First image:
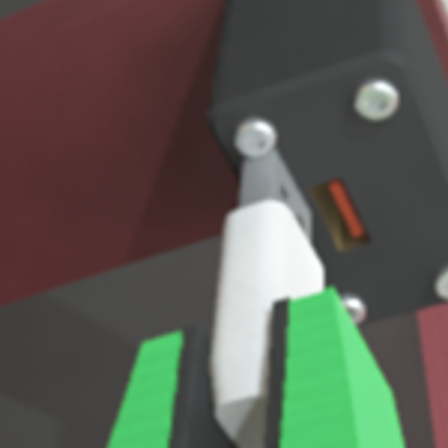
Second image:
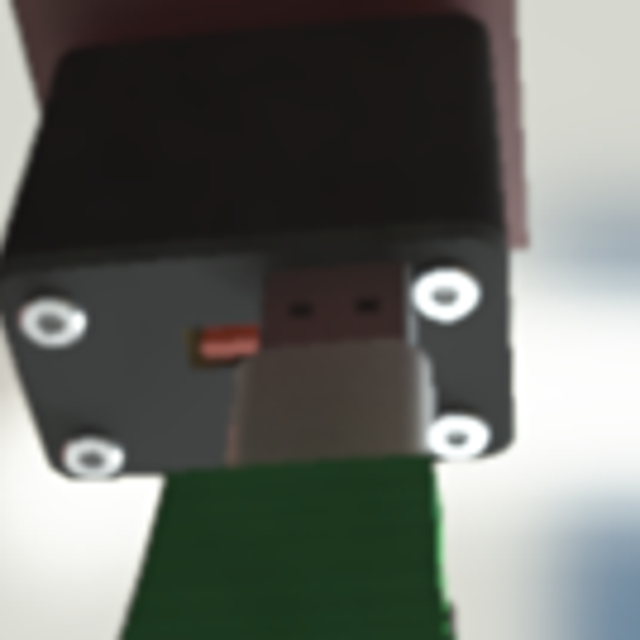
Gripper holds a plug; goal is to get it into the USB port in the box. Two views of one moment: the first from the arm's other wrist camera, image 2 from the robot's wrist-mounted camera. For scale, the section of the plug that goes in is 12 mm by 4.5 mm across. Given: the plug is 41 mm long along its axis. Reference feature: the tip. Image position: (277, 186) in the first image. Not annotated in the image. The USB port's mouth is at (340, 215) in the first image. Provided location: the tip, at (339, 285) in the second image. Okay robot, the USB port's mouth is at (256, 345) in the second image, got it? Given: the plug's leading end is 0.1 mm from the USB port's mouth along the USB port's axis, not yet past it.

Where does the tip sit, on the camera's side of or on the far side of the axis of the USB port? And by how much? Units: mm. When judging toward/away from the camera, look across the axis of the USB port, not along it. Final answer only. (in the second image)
camera's side, 7.3 mm
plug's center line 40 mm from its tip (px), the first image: (265, 423)
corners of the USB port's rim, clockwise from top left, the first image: (307, 187), (341, 177), (372, 242), (340, 251)
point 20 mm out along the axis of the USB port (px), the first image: (342, 321)
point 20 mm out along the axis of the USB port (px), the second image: (238, 513)
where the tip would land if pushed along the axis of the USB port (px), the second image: (339, 284)
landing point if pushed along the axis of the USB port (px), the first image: (277, 185)
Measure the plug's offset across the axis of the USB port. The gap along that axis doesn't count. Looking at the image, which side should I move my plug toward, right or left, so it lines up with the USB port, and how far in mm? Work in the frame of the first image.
Right, 8.5 mm
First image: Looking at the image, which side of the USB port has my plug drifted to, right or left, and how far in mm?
Left, 8.5 mm
